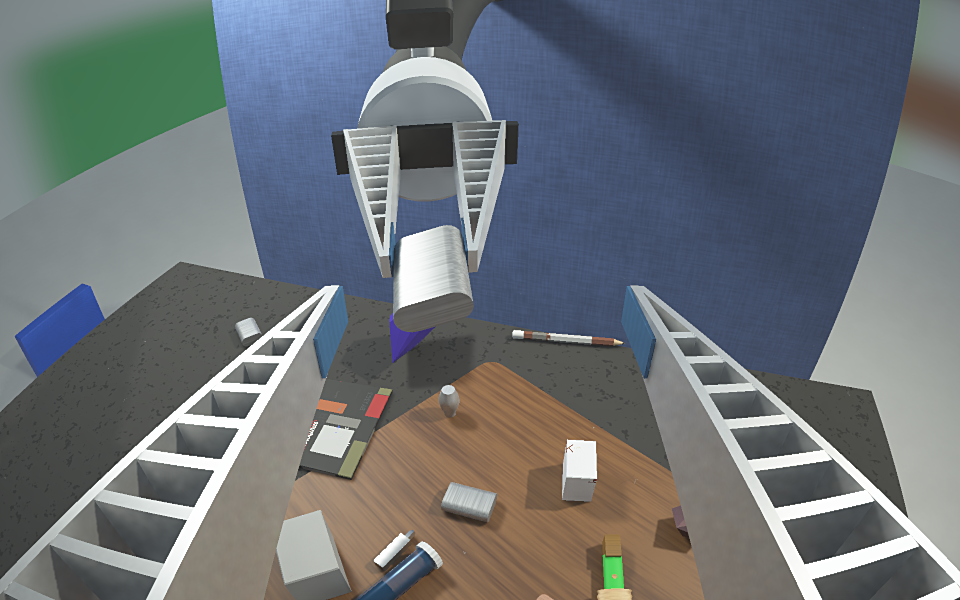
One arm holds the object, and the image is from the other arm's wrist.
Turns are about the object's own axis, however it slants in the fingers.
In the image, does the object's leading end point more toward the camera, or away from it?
toward

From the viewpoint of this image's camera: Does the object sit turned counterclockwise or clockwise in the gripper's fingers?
counterclockwise
